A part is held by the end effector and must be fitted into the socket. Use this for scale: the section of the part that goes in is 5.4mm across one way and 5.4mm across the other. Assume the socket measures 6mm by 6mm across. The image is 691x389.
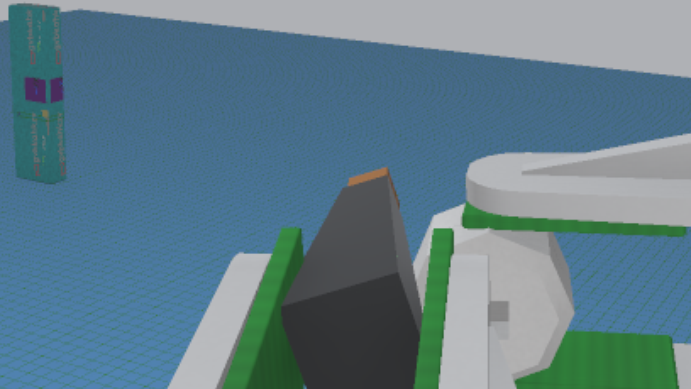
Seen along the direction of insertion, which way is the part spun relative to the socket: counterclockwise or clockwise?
It's spun counterclockwise.
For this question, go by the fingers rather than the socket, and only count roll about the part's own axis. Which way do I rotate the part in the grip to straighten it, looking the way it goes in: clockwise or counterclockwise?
clockwise
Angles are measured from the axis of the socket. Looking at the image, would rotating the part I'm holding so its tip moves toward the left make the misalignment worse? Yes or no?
Yes
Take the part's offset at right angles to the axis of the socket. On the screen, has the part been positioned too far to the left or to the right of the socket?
It has been positioned too far to the left.
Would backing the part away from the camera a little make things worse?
No
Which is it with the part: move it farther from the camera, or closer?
Move it farther from the camera, 16.8 mm.
